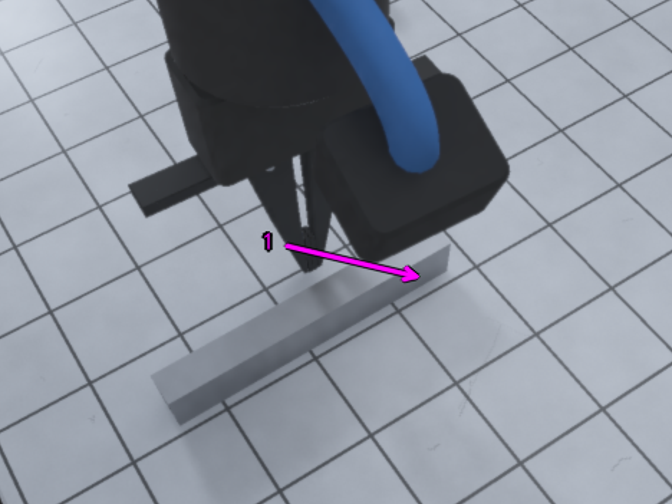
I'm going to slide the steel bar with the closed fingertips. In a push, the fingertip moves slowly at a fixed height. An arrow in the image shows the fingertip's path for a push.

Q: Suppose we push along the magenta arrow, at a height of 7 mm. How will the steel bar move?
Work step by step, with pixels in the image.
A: The push goes from (287, 245) to (416, 276).
In the image, it goes mostly right.
The center of mass is at (308, 319). Projected to the push's height, it's at (309, 324).
The push's line passes above the center of mass.
Pushing right, above the center of mass, turns it clockwise.
Answer: It slides, and turns clockwise by about 10° (seen from above).
